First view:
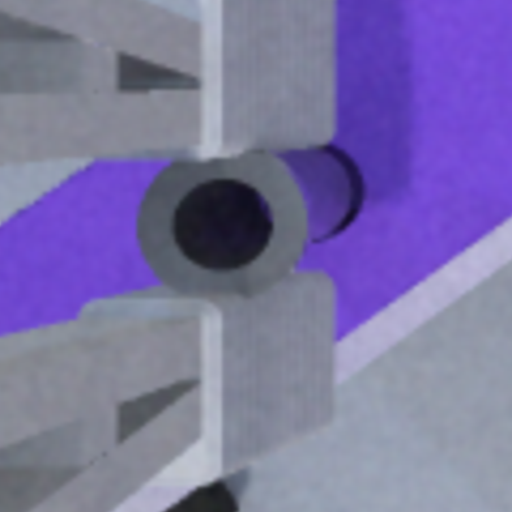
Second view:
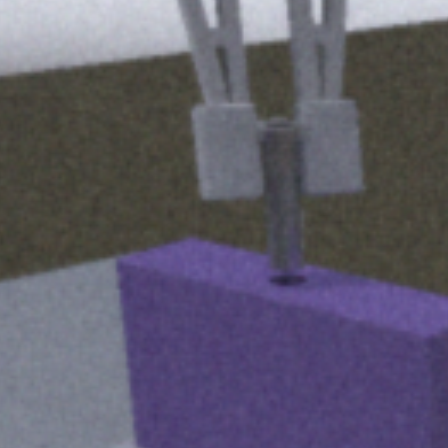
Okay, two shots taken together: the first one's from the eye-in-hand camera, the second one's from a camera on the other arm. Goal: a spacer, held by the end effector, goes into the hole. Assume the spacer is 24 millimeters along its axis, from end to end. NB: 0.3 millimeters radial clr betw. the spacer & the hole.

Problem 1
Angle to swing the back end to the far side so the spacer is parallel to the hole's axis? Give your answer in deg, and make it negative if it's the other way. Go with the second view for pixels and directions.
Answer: 0
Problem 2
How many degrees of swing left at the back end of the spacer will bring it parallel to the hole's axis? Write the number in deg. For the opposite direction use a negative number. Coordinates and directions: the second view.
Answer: 0
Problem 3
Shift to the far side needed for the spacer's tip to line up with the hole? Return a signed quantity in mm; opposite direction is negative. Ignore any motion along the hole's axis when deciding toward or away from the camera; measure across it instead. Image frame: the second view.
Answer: -0.2
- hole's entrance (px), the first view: (309, 191)
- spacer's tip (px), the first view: (300, 193)
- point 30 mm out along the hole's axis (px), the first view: (212, 232)
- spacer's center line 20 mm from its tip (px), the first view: (237, 218)
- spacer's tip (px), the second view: (286, 266)
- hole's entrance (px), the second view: (287, 279)
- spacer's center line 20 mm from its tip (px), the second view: (279, 148)
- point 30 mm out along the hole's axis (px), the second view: (276, 101)
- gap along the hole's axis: 2.3 mm
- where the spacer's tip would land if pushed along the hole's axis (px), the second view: (287, 279)
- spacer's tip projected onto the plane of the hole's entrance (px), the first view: (306, 191)
